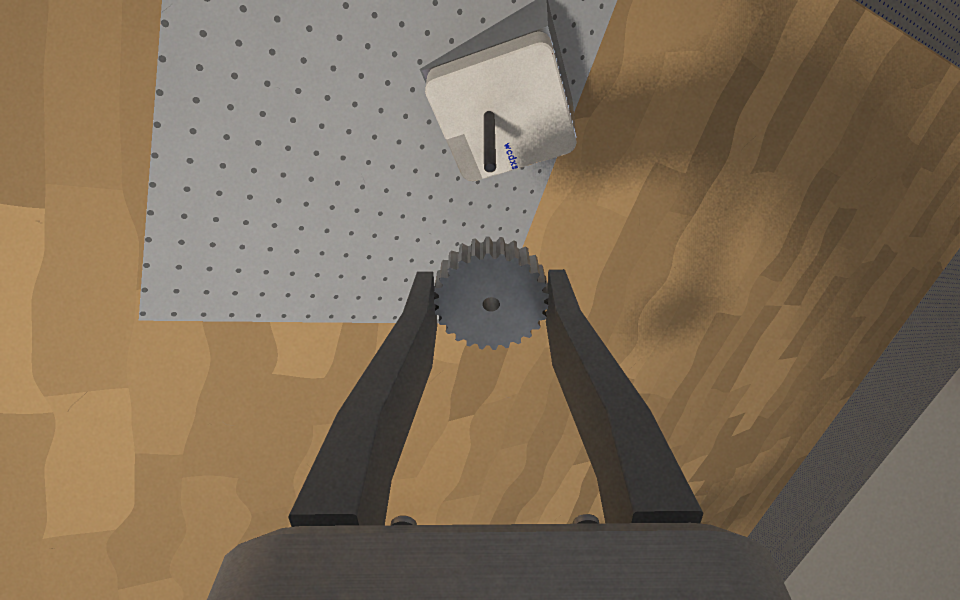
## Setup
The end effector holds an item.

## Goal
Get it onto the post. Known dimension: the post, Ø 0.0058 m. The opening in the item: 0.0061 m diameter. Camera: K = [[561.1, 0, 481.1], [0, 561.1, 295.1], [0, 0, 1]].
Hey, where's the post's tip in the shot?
(490, 168)

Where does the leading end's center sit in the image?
(490, 285)

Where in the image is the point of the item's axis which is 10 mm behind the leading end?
(491, 301)

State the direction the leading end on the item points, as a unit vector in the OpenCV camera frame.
[0.01, -0.55, 0.83]

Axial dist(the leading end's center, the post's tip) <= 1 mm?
No

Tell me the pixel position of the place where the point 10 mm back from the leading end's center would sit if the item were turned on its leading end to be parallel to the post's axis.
(491, 305)

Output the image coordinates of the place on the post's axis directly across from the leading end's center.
(492, 285)

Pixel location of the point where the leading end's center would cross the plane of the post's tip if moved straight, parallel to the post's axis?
(488, 168)

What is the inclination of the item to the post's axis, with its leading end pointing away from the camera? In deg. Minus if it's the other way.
12

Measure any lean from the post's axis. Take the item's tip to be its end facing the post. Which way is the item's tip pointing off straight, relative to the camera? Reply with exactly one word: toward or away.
away

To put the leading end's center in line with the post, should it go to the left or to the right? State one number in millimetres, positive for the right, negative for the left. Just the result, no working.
0.5
